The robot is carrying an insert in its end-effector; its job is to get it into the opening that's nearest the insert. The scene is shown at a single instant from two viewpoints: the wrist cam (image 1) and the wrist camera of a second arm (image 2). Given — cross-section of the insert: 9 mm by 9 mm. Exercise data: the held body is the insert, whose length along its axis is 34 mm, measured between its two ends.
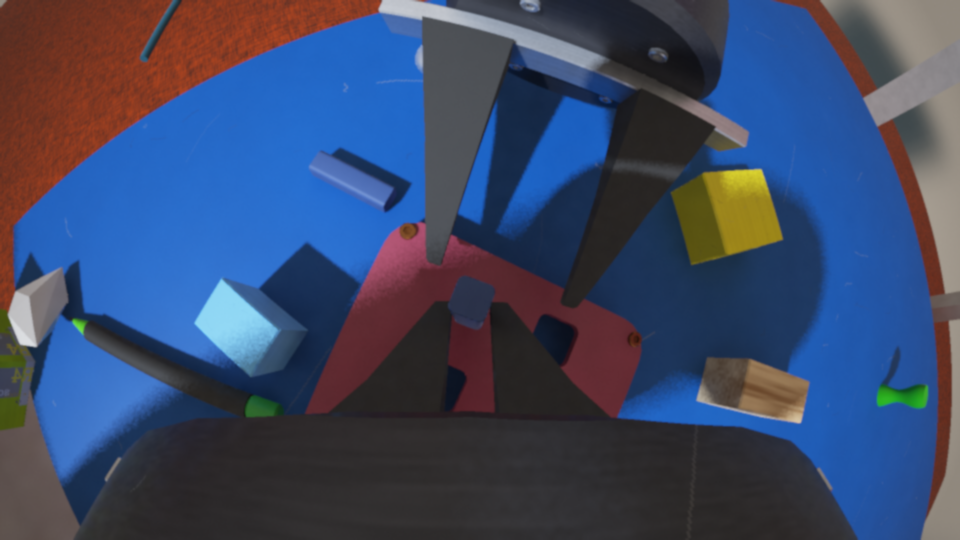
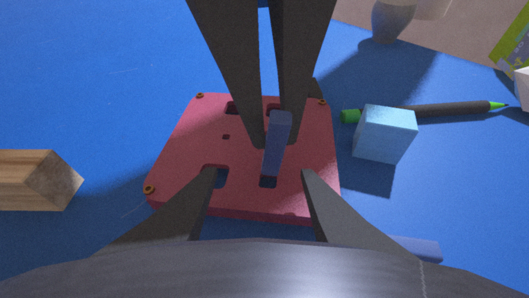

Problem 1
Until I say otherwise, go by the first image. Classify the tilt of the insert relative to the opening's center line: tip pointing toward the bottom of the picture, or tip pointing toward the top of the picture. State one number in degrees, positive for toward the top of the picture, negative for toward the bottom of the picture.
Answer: -2.4
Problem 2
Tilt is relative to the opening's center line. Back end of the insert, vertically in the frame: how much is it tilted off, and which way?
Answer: 2.4°, up
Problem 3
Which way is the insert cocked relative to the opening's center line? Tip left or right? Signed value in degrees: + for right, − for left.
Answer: 7.1
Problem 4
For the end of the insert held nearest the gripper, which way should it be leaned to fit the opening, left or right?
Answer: right
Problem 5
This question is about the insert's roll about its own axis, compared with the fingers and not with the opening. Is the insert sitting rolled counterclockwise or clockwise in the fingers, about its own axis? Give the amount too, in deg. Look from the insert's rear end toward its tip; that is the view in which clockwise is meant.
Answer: 20.1° clockwise
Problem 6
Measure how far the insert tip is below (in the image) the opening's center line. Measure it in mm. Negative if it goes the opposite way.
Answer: 3.0
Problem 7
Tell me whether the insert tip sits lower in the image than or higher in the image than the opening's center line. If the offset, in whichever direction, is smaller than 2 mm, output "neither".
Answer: lower
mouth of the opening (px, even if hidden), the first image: (475, 304)
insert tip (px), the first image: (471, 313)
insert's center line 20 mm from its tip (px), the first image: (471, 305)
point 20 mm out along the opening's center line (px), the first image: (485, 299)
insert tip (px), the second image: (270, 168)
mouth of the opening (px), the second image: (267, 180)
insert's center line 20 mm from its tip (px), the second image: (275, 141)
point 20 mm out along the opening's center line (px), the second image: (267, 155)
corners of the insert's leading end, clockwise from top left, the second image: (261, 160), (278, 162), (278, 176), (260, 174)
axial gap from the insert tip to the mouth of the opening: 5.6 mm
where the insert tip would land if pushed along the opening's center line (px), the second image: (270, 175)
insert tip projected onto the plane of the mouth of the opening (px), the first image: (469, 313)
